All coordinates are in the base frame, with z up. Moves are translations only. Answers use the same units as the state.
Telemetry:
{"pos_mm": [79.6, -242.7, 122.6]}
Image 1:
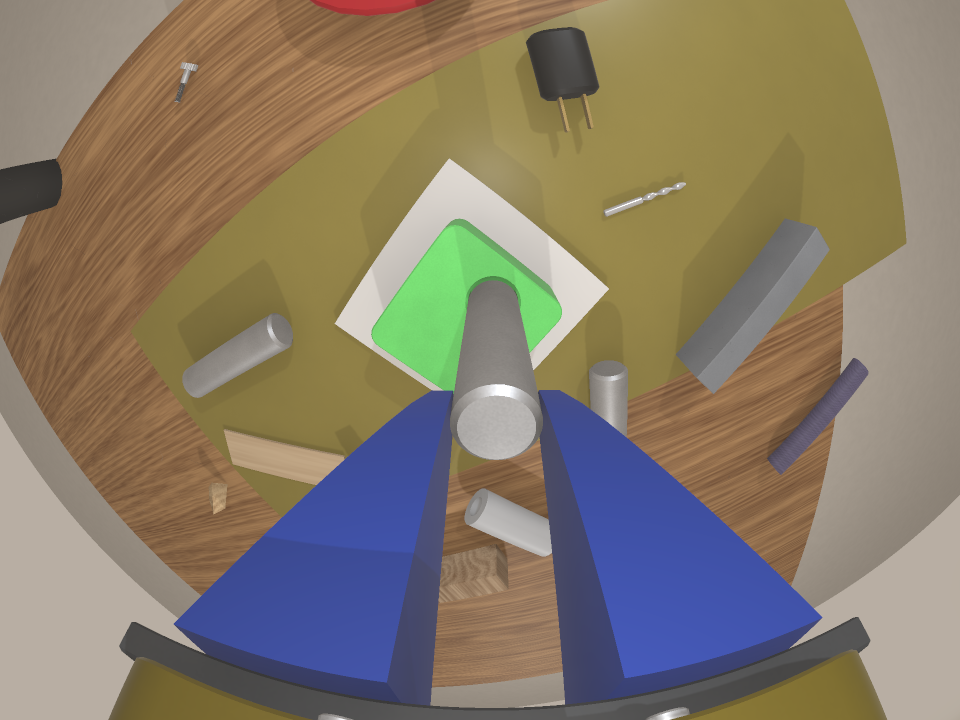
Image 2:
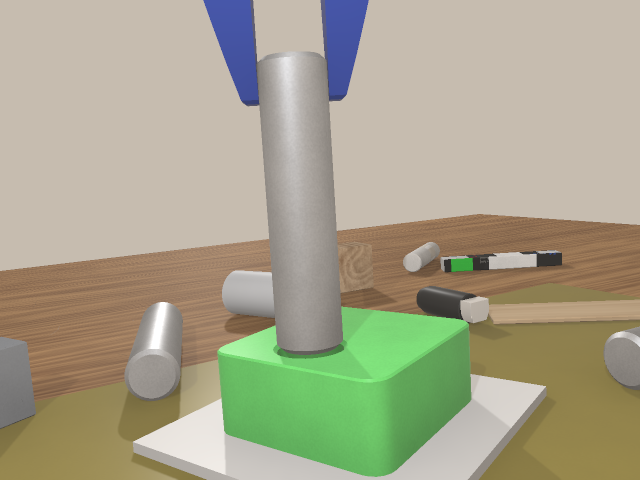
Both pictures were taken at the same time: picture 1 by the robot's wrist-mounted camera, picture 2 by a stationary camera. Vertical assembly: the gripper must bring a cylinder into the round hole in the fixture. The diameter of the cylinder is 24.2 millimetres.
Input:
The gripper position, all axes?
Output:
[79.6, -242.7, 122.6]
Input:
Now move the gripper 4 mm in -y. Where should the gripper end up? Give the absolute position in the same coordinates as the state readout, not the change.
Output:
[79.6, -246.7, 122.6]
